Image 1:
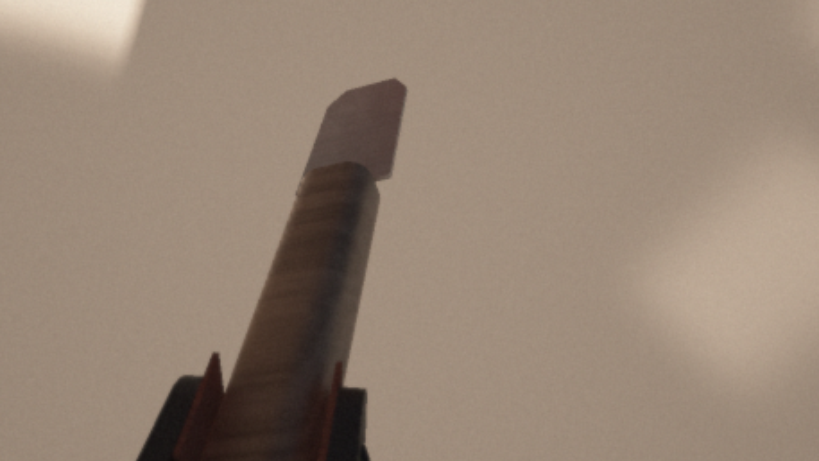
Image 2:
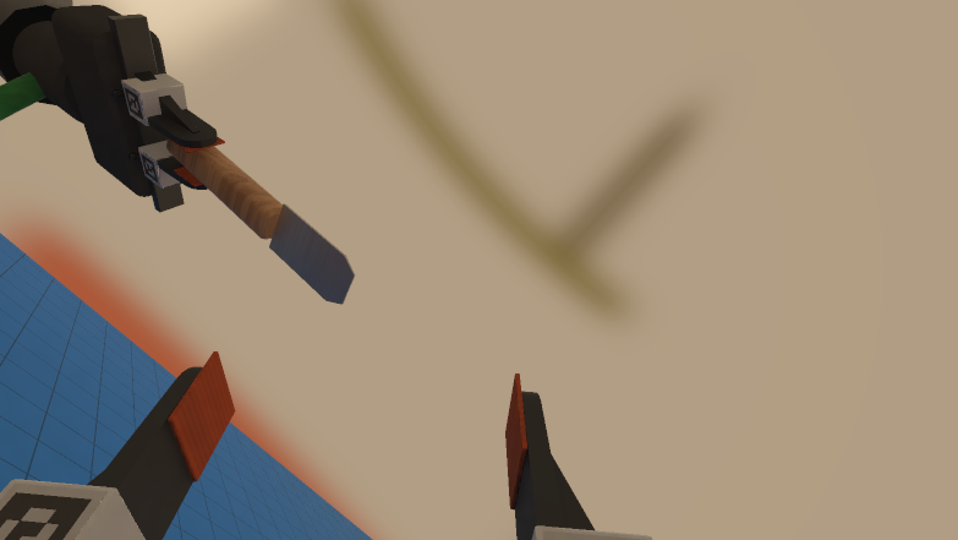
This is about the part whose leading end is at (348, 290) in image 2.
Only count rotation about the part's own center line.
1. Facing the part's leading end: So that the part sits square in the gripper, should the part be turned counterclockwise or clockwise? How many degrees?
20° counterclockwise
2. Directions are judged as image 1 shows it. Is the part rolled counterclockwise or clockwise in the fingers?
counterclockwise
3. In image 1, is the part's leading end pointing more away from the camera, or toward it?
away
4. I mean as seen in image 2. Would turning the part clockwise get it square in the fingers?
no
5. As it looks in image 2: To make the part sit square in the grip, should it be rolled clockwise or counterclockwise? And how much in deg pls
20° counterclockwise
